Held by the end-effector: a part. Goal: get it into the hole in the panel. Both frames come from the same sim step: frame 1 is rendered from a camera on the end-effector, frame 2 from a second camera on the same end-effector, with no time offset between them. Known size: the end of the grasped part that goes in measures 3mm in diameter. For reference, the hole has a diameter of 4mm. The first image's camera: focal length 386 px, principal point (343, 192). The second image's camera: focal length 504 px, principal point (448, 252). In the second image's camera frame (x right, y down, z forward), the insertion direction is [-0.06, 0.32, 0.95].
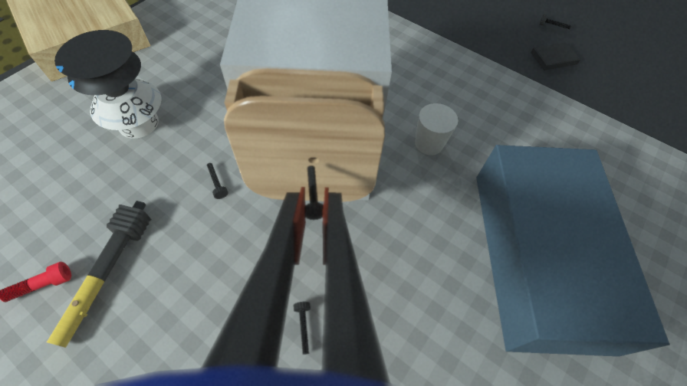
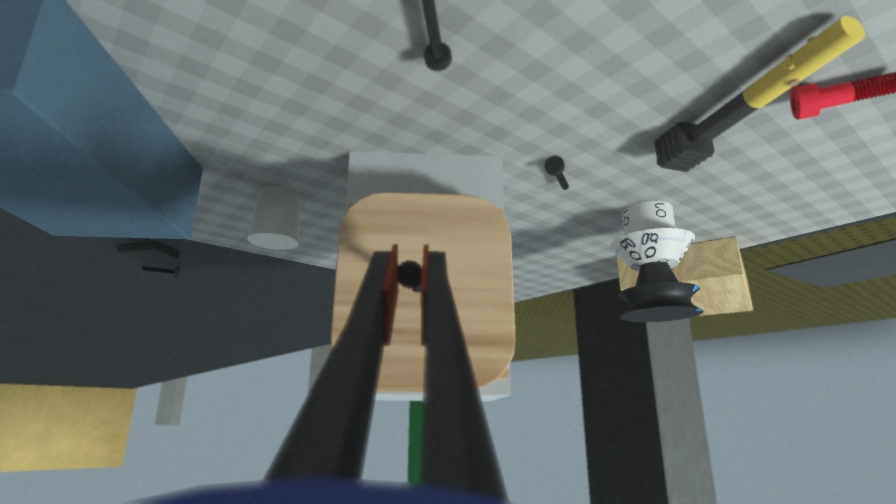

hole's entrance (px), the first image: (313, 160)
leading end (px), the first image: (311, 167)
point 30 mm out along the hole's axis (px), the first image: (307, 233)
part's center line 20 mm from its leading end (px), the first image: (314, 213)
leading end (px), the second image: (419, 287)
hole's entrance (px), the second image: (417, 286)
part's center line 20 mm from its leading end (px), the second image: (409, 273)
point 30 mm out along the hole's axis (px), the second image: (417, 255)
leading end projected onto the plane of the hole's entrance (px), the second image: (419, 290)
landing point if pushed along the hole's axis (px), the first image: (311, 158)
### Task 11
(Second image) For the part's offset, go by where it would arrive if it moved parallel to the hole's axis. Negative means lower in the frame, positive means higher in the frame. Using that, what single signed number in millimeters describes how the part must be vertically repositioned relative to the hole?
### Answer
+1 mm
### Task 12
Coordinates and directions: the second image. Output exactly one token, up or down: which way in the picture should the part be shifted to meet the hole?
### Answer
up
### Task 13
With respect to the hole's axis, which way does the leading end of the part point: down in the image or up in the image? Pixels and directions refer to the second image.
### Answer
up
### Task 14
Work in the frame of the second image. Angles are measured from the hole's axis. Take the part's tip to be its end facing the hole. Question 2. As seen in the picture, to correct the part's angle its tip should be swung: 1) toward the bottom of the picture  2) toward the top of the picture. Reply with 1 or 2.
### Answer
1
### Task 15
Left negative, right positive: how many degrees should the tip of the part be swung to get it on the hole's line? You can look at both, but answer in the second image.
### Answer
-7.5°
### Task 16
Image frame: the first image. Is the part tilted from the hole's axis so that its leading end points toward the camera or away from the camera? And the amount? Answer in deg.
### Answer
away, 5.5 degrees
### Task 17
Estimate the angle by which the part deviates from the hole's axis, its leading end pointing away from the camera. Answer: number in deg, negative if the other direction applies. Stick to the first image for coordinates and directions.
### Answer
+5.5
